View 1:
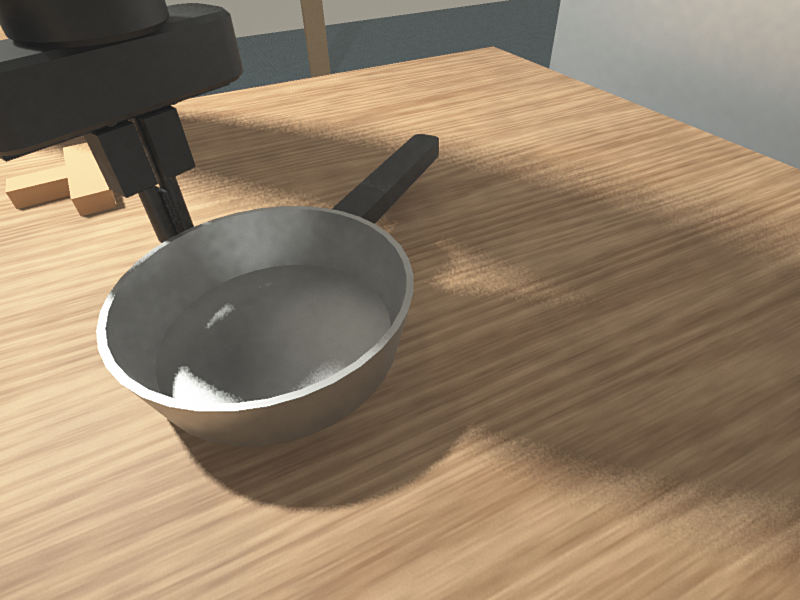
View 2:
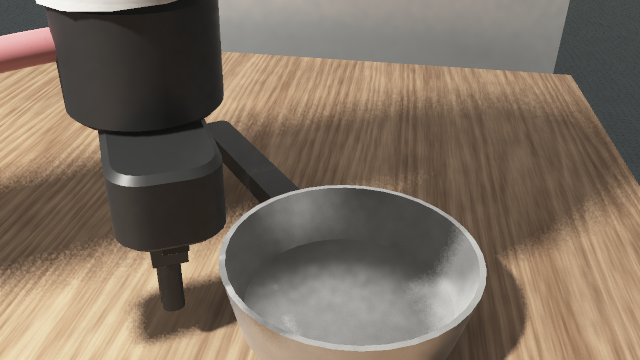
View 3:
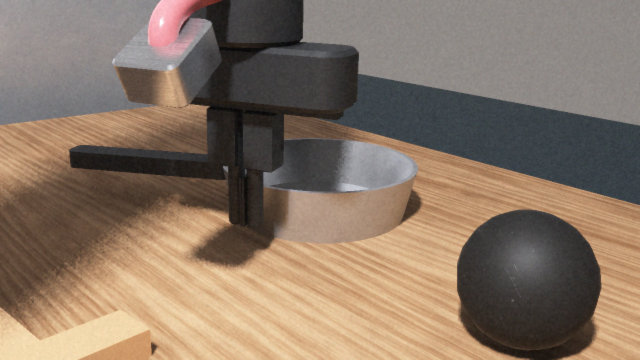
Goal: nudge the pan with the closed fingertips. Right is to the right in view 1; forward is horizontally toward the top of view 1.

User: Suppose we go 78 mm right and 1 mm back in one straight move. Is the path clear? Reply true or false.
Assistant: false
